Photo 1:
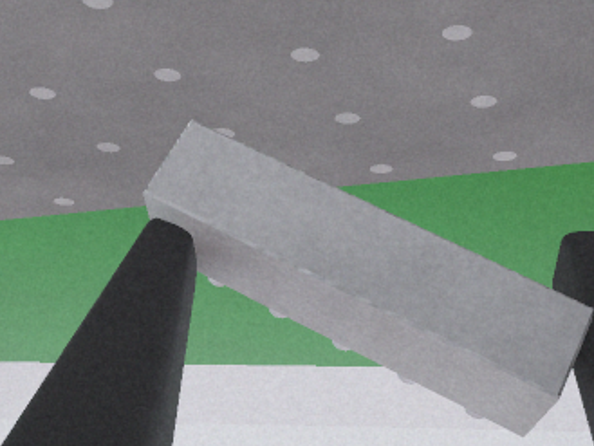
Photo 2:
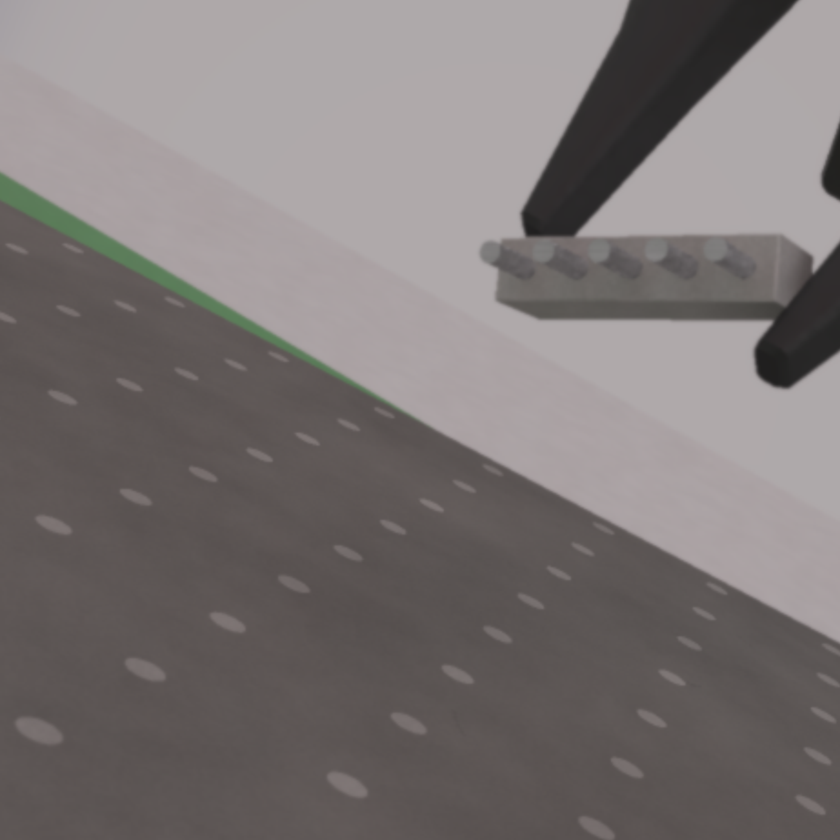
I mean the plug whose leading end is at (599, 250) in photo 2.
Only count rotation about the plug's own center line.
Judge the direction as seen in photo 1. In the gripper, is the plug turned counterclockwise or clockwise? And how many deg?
clockwise, 26°
